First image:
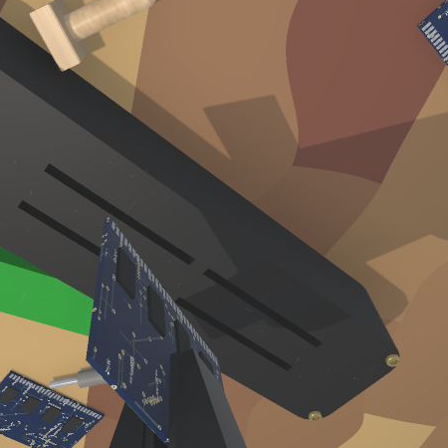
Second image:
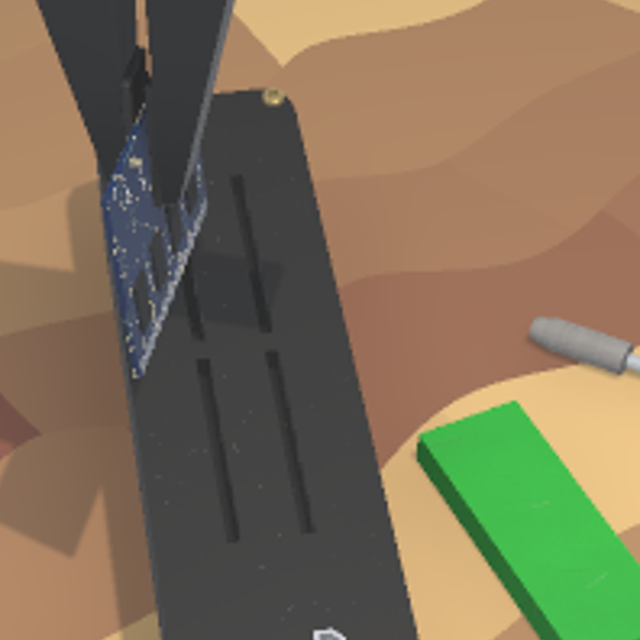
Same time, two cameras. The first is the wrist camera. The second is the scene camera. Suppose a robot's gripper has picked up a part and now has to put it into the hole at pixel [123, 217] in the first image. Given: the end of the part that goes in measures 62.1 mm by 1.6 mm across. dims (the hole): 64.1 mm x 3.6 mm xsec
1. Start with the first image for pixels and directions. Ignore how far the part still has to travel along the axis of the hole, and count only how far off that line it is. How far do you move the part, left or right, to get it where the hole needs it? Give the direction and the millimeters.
16.6 mm left

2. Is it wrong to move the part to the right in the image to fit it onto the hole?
Yes

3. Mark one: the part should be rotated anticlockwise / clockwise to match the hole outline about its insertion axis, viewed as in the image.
anticlockwise

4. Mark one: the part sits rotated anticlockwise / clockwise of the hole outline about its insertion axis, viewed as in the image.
clockwise

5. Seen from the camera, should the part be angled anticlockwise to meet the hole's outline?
Yes

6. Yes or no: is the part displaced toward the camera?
No

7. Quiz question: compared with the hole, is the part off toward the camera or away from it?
Away from it

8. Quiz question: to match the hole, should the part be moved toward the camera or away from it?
Toward it

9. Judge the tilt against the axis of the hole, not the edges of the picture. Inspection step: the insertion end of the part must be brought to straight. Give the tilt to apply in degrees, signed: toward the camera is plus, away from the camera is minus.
2.7°

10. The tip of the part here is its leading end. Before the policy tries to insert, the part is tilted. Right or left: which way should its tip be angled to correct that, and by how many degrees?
Right, 3.7 degrees

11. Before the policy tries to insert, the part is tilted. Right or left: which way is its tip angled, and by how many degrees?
Left, 3.7 degrees
